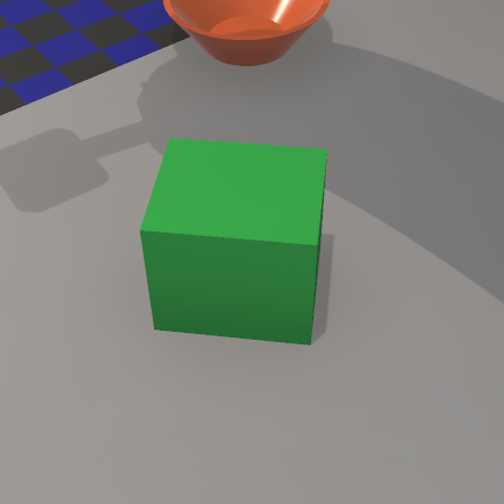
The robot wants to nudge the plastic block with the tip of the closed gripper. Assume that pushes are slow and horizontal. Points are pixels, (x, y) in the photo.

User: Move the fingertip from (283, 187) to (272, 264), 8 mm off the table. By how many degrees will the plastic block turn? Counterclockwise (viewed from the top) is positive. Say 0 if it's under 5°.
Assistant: -39
